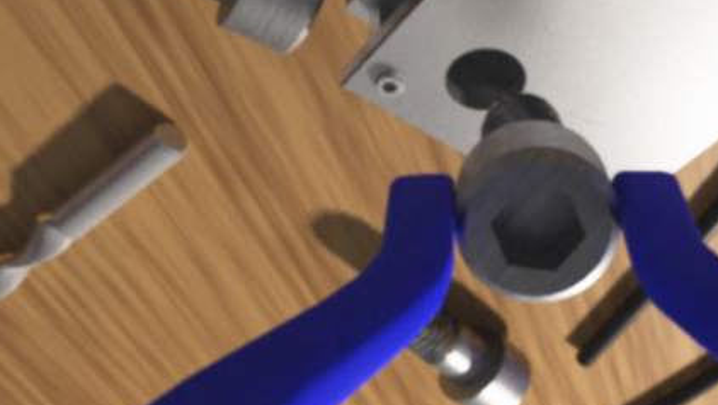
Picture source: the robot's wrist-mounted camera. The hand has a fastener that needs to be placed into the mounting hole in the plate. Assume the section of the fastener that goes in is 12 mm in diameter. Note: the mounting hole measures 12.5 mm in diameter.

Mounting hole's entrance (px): (485, 80)
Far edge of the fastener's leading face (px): (524, 169)
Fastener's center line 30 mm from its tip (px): (533, 202)
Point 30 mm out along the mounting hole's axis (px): (494, 226)
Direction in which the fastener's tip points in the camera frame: [-0.01, -0.36, 0.93]
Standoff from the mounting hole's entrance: 0.0133 m
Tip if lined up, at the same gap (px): (489, 140)
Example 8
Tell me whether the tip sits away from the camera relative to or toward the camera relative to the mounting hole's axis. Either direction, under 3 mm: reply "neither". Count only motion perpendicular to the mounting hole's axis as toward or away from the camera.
neither
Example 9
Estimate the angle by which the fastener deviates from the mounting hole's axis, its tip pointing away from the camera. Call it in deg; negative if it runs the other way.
27
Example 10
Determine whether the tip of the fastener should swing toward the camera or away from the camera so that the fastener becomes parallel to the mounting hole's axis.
Toward
